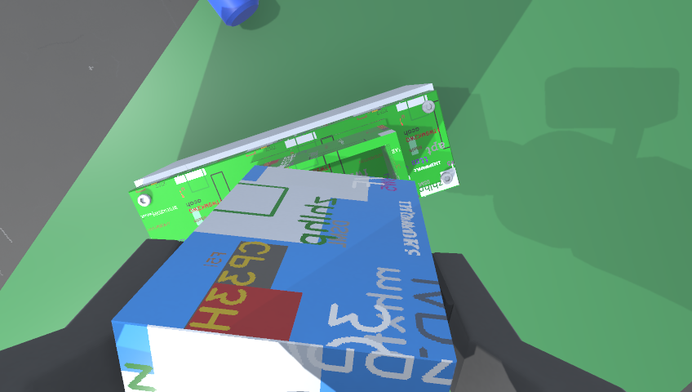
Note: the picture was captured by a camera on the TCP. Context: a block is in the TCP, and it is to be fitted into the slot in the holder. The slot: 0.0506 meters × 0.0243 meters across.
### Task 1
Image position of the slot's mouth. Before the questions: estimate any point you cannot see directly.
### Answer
[332, 196]

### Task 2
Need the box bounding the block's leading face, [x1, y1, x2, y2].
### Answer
[255, 164, 414, 241]

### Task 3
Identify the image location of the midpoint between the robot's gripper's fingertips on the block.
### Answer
[308, 274]

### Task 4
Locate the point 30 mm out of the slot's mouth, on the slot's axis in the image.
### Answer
[336, 223]

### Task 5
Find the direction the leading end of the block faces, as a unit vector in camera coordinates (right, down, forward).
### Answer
[0.08, -0.39, 0.92]

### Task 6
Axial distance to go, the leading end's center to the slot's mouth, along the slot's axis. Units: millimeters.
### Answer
Can't tell exactly when looking along the axis: roughly 17 to 32 mm. A side view would settle it.

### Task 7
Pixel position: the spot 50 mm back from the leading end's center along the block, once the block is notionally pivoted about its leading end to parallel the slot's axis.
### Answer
[341, 283]

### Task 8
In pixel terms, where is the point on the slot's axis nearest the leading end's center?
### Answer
[335, 220]

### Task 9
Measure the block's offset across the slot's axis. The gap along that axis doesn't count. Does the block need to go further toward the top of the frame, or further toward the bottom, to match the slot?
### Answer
Further toward the bottom

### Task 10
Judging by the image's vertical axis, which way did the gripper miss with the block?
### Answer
Up

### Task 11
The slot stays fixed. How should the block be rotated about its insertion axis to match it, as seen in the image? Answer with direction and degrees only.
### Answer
counterclockwise 22 degrees

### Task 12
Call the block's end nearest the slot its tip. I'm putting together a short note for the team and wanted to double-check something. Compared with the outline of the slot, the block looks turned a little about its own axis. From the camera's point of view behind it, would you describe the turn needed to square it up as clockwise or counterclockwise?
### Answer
Counterclockwise

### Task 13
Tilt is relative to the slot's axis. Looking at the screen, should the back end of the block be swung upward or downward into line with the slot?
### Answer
upward

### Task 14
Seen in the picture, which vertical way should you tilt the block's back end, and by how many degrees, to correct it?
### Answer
Up, 8°

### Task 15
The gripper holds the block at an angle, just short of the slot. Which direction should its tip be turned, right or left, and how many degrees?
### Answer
Left, 8 degrees

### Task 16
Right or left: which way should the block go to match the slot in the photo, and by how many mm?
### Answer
Right, 1.1 mm
